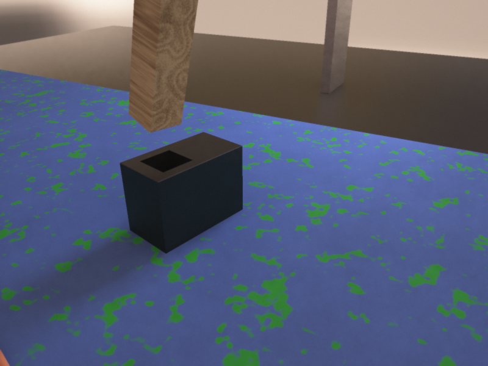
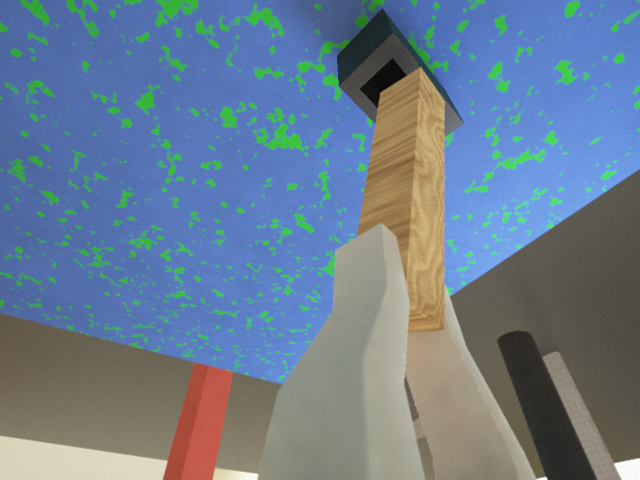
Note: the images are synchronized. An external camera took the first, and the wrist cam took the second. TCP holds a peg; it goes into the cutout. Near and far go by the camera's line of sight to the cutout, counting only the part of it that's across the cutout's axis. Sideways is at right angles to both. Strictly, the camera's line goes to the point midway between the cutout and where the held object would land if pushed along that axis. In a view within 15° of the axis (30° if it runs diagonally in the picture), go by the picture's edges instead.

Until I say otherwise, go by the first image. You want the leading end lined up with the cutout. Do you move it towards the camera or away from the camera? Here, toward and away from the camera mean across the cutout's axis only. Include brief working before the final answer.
The first image: leading end at (154, 119), cutout at (166, 160)
The second image: leading end at (412, 96), cutout at (388, 88)
Let g be the gap along the axis, d the offset away from the first image's camera, and s the offset to the right in the first image
s ≈ -4.0 mm
In the first image it looks 23.3 mm out along the axis: 0.91 g + 0.42 d = 23.3
In the second image it looks 9.1 mm across the axis (right is positive): 0.97 d - 0.24 s = 9.1
Solving: g = 21.7 mm, d = 8.4 mm
Answer: towards
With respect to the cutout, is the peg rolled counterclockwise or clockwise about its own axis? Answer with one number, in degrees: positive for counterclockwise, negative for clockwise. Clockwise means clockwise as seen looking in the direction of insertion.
-3
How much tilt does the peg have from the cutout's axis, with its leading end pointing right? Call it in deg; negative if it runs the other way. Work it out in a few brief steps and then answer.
Leading end at (154, 119)
50 mm back along its center line: (163, 32)
If it were straight, that would be at (145, 25)
The difference has a component of 17.1 px right
At about 2.05 px/mm, that's 17.1 / 2.05 = 8.3 mm
Its tail end leans asin(8.3 / 50) = 10° that way, so its leading end points left
Answer: -10
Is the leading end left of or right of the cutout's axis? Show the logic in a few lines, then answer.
Leading end at (154, 119), cutout at (166, 160)
Gap along the axis ≈ 21.8 mm
Pushed straight in, it lands at (158, 155)
Its miss has a component of 7.0 px left
Scale that way ≈ 1.76 px/mm
Offset = 7.0 / 1.76 = 4.0 mm
Answer: left
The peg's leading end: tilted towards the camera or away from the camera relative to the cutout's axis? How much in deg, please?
away, 12°
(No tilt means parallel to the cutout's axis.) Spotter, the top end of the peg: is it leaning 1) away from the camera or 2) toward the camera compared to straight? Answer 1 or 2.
2
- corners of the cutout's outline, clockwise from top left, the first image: (139, 161), (169, 150), (192, 160), (163, 172)
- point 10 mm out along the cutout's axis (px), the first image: (164, 144)
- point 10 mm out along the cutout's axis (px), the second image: (391, 96)
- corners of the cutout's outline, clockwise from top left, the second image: (359, 88), (392, 57), (417, 88), (384, 116)
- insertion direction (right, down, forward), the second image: [0.02, -0.71, 0.71]
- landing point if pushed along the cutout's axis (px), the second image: (405, 78)
